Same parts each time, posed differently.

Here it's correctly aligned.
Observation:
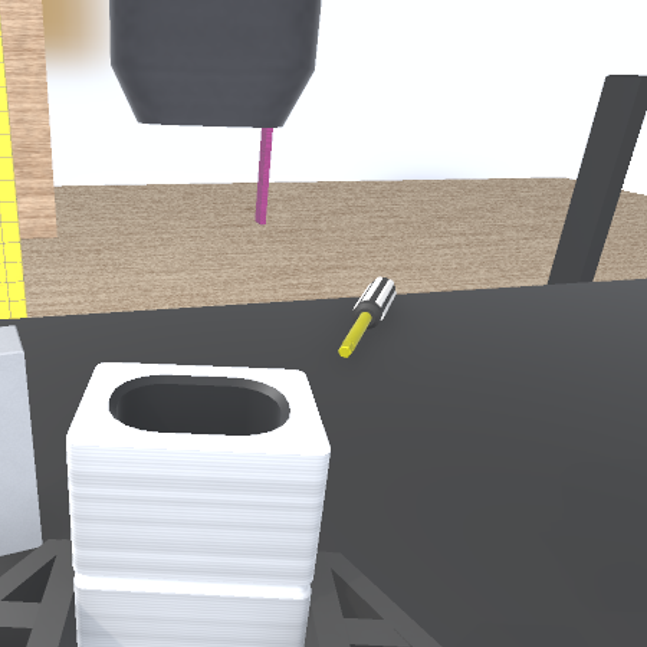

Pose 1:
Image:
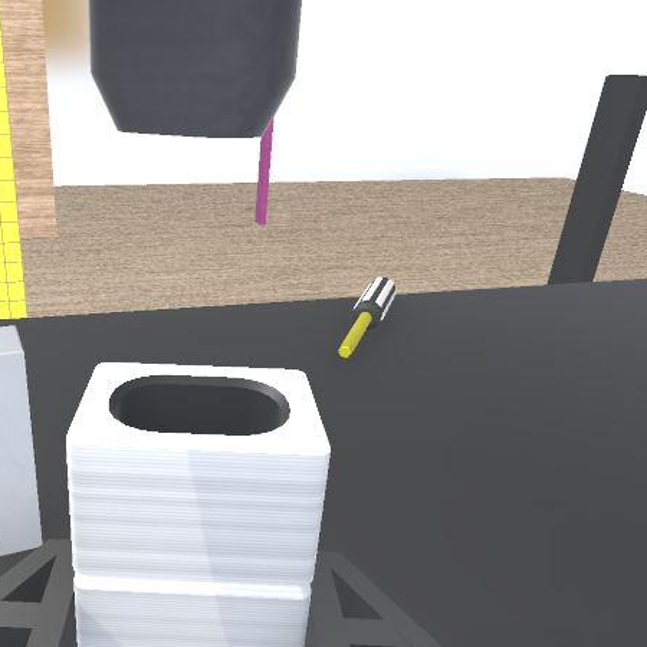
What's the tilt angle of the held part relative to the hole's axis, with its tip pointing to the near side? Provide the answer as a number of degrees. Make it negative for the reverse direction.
0.0
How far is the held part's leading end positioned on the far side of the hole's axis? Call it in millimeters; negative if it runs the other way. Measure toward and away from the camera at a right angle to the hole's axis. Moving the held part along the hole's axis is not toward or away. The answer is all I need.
-2
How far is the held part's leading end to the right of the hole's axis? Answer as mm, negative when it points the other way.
-2
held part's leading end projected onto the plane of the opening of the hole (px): [181, 409]

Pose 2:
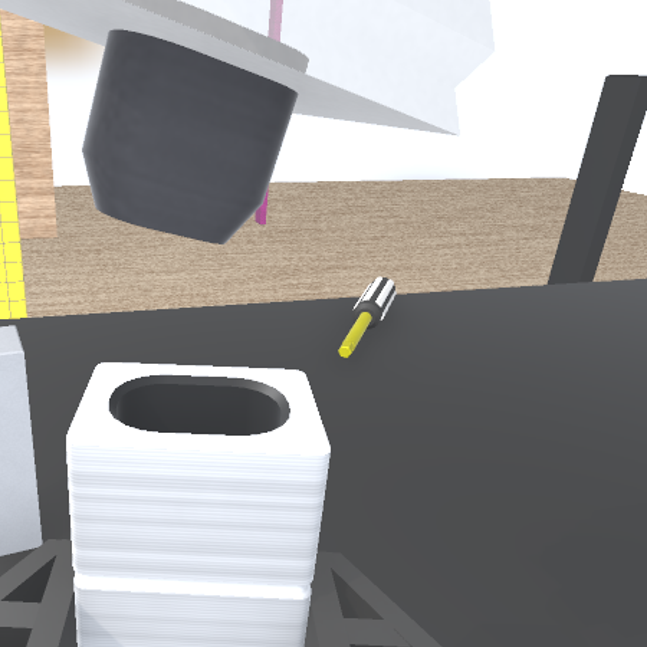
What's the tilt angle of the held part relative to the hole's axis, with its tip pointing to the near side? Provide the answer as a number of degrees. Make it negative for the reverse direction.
4.0
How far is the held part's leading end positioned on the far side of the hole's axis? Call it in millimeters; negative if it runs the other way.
0
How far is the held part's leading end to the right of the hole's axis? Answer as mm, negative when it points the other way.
-4
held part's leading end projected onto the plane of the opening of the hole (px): [159, 400]
